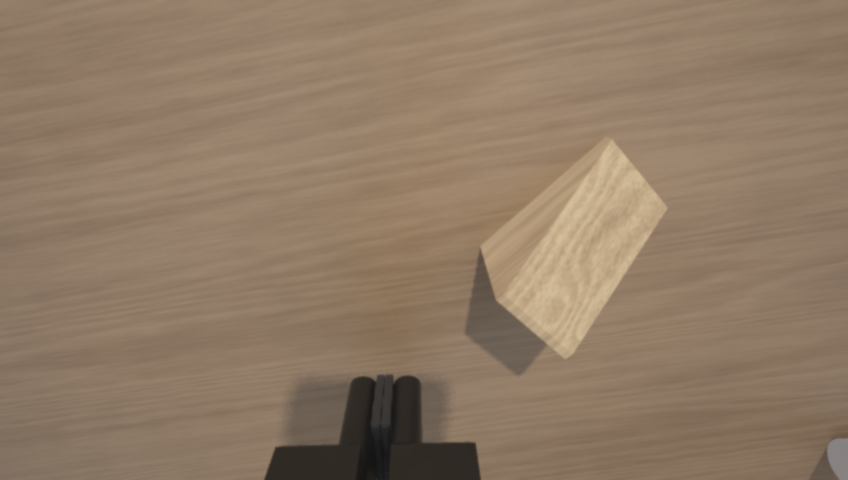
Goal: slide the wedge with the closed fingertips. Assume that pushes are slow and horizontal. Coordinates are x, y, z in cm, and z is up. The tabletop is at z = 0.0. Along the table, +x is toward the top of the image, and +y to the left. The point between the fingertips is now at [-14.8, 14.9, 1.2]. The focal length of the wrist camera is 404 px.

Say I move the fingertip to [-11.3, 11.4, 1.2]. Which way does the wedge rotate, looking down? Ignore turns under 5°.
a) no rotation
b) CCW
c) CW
a
